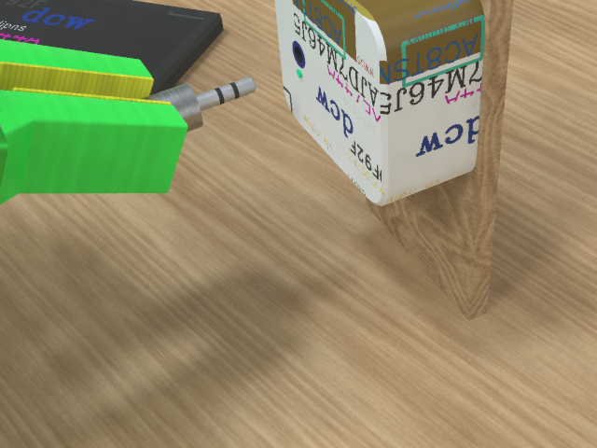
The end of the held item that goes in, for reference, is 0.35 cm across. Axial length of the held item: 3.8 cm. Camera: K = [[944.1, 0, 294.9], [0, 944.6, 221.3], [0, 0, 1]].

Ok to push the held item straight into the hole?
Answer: Not yet. Move the held item 0.003 m toward the top of the picture and 0.002 m to the near side. Then slide it straight in.
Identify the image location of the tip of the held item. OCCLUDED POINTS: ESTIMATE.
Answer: [253, 83]
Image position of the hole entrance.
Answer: [298, 54]
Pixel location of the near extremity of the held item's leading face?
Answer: [255, 83]
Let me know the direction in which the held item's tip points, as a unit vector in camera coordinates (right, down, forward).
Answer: [0.89, -0.36, 0.28]
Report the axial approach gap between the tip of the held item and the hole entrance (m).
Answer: 0.011 m
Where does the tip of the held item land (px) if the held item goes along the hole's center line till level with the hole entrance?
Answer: [299, 68]
